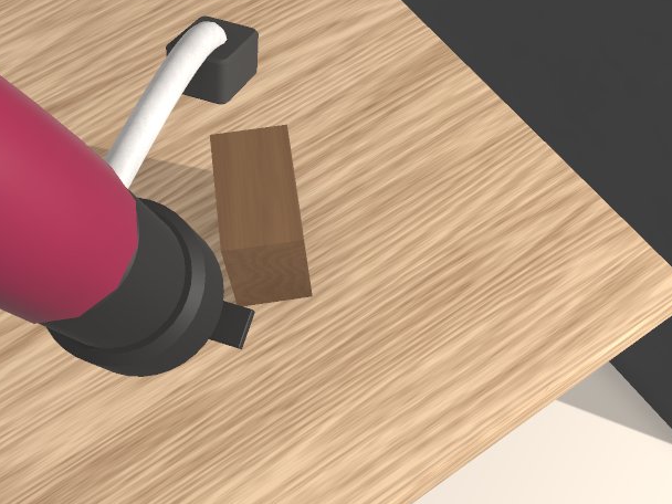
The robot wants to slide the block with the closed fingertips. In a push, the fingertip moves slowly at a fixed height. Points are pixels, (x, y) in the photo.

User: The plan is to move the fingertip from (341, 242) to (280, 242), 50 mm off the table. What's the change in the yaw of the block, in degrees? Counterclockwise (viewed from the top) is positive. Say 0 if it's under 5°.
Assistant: -23
